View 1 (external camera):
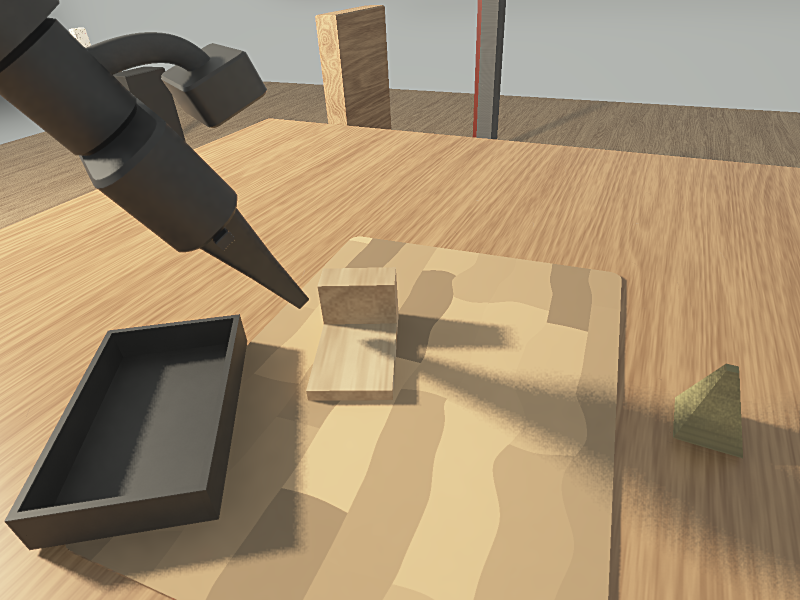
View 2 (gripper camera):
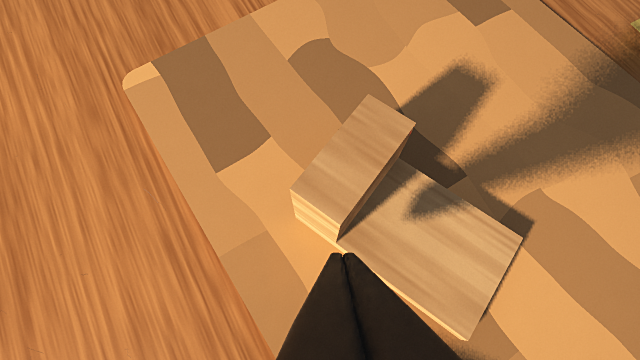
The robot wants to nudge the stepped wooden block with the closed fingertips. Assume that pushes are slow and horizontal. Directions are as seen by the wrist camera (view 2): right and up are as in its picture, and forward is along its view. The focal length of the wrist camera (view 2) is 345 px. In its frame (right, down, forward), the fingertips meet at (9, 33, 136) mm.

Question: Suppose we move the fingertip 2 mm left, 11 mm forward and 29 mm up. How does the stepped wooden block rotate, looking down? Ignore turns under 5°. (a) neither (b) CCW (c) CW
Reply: c

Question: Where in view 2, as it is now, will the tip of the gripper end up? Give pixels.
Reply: (335, 188)

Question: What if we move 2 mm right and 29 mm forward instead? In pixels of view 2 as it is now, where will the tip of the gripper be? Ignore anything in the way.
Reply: (341, 249)

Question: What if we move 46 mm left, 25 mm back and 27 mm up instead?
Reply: (204, 198)

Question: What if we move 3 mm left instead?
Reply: (334, 264)
